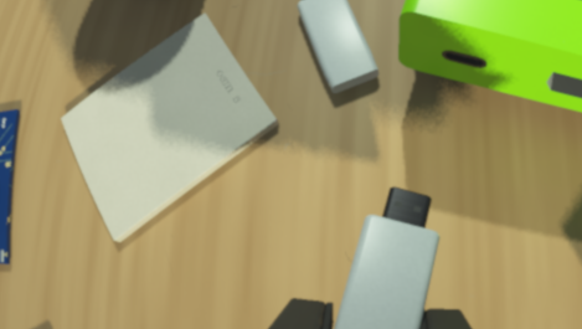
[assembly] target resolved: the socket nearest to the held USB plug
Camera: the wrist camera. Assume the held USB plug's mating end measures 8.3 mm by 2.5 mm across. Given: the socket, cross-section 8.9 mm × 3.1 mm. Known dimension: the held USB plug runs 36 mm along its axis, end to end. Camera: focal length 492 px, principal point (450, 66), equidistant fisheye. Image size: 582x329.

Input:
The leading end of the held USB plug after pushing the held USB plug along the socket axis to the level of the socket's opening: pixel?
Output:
(451, 43)
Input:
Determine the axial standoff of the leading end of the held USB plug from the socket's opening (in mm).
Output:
34.1 mm
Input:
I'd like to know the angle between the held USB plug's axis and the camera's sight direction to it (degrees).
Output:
69 degrees
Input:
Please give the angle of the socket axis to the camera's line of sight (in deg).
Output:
61 degrees
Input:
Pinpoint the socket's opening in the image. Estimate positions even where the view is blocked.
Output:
(464, 59)
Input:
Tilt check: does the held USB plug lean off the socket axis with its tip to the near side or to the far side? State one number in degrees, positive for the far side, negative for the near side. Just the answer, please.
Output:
9
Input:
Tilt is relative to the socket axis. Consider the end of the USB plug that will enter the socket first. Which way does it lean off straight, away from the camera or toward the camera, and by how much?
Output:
Away from the camera, 9°
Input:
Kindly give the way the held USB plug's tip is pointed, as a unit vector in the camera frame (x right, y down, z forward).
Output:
[0.19, -0.78, 0.60]
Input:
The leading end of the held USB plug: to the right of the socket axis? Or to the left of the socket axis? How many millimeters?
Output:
left, 3.8 mm
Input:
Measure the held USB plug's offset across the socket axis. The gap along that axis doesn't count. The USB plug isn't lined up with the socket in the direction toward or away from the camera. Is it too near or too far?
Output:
Too near
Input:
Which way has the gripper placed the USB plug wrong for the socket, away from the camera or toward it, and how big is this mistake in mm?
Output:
Toward the camera, 5.6 mm.
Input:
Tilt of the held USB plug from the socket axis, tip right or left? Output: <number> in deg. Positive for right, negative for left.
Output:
-1
